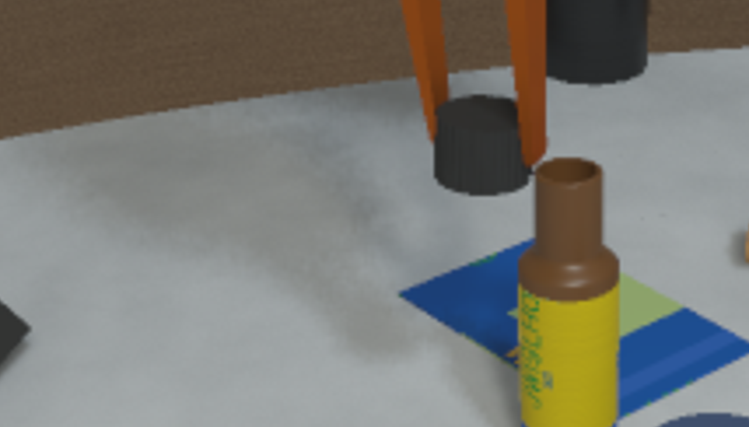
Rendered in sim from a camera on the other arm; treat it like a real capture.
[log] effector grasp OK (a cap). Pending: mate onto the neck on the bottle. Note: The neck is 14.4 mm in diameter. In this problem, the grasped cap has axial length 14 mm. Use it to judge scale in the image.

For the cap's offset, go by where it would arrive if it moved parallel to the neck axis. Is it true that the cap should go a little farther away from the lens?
Yes
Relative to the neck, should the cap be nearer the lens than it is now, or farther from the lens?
Farther
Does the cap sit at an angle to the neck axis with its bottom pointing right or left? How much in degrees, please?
left, 4 degrees
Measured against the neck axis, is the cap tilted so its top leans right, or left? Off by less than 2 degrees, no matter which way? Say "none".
right
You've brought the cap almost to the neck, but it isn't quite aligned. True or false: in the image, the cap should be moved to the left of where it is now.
False
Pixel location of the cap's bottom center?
(482,175)
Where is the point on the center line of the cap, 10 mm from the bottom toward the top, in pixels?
(484,130)
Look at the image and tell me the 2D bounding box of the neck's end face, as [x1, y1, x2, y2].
[532, 156, 603, 185]
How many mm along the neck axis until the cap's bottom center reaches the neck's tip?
1.7 mm
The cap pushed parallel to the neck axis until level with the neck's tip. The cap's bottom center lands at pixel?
(482,183)
